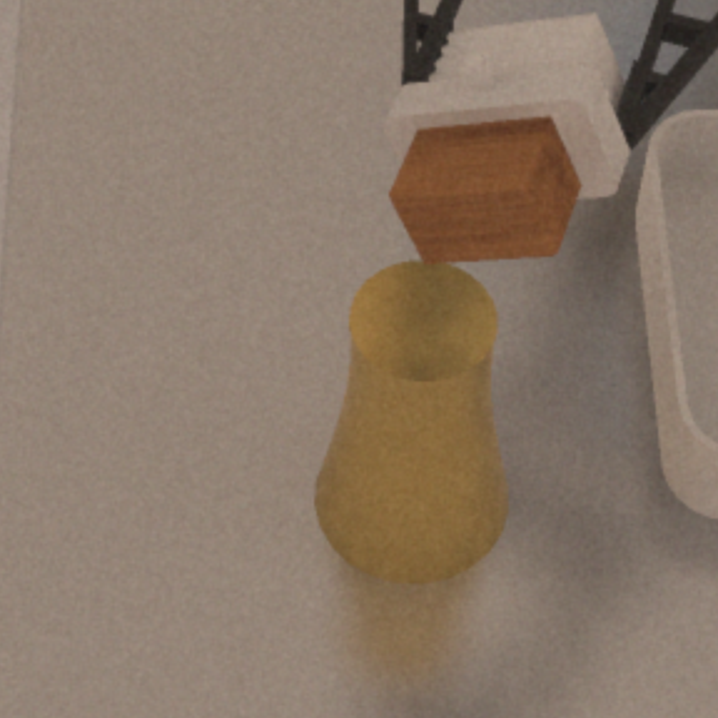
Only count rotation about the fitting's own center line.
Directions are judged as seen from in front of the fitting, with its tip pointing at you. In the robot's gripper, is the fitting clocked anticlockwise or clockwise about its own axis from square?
anticlockwise

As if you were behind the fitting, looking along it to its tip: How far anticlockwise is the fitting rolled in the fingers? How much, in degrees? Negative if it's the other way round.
-26.2

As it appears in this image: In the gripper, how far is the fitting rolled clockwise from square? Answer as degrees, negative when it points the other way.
-26.2

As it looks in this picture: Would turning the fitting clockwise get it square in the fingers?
yes
